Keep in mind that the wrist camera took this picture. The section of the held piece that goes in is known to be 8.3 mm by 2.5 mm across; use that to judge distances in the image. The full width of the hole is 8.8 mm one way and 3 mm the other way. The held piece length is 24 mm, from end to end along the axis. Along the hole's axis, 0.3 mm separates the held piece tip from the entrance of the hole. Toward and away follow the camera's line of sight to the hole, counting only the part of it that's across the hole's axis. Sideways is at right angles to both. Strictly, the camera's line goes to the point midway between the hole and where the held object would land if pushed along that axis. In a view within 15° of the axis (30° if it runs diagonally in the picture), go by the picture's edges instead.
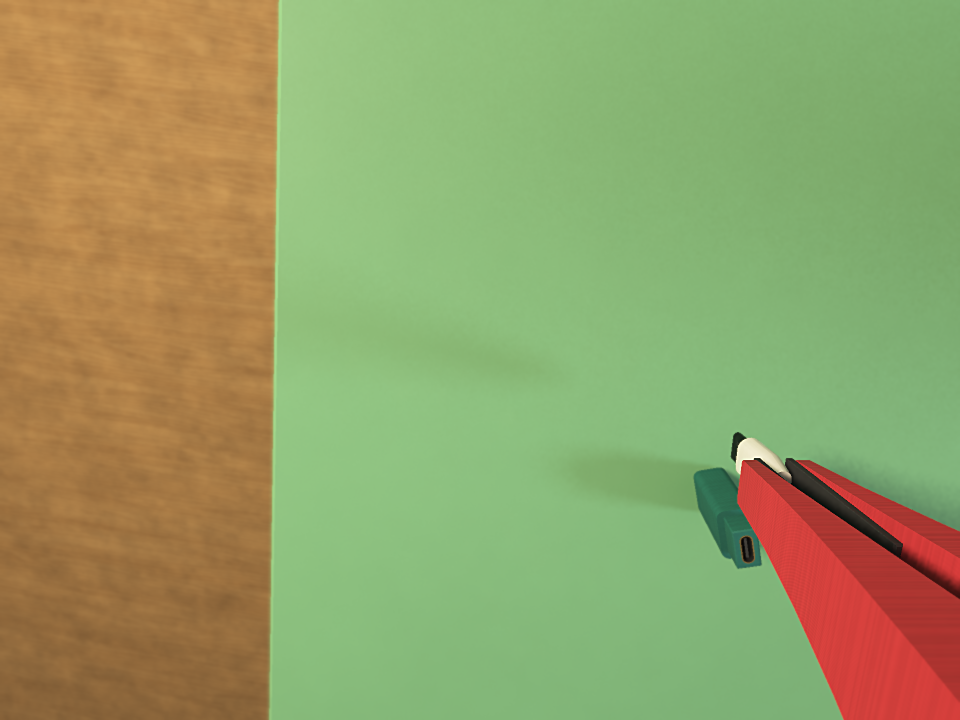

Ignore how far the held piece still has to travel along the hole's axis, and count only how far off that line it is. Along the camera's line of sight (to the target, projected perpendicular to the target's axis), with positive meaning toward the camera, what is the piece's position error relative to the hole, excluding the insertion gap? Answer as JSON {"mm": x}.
{"mm": 30.9}
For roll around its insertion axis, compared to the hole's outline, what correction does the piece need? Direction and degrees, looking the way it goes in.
Counterclockwise 14°
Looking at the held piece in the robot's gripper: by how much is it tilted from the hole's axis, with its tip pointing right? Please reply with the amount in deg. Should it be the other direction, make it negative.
-6
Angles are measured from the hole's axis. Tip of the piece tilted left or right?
Left
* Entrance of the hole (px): (747, 549)
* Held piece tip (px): (735, 445)
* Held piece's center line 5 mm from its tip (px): (744, 453)
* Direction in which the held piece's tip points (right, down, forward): [0.00, -0.25, 0.97]
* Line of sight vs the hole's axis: 38°
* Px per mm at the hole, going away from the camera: 3.0
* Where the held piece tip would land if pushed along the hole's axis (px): (735, 445)
